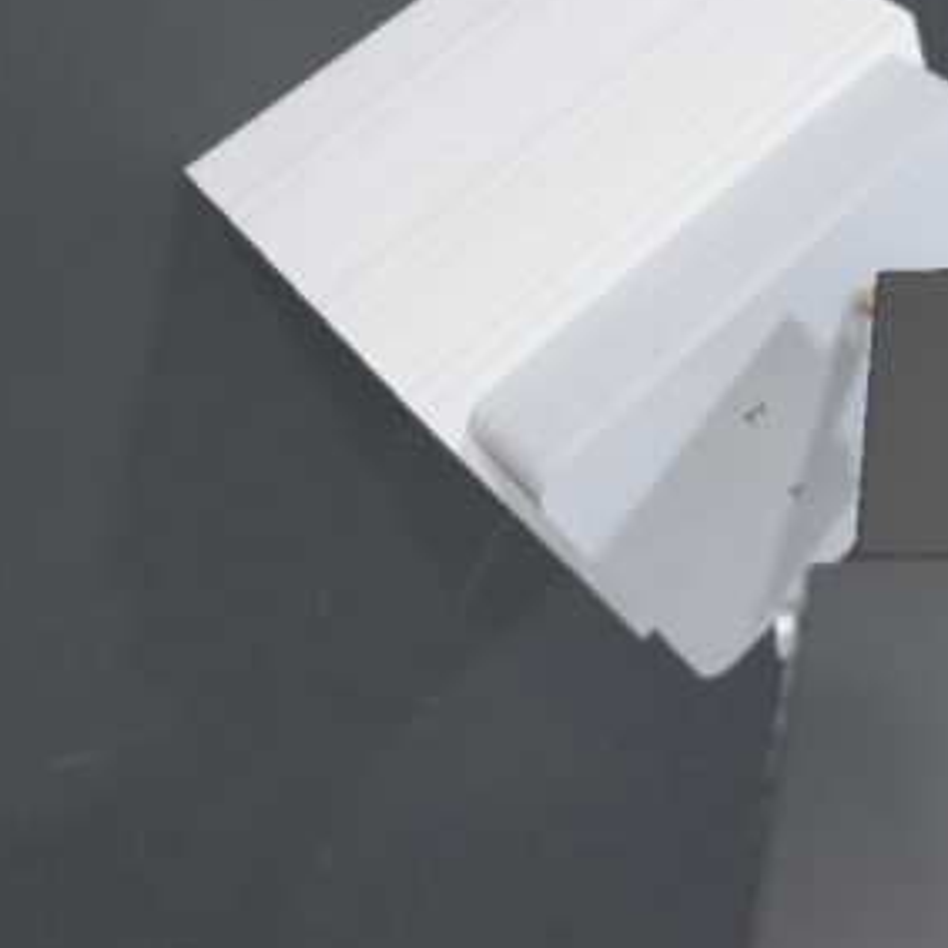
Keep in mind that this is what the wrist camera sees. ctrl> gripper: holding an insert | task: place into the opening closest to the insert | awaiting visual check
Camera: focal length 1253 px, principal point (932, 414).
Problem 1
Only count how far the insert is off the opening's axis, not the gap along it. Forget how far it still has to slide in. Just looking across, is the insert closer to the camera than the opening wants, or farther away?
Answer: closer
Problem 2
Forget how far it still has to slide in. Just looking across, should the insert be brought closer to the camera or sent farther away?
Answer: farther away
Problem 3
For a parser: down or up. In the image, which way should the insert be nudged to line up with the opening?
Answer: down
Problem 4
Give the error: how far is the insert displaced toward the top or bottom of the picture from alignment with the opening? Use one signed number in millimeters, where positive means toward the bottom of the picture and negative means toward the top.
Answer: -2 mm
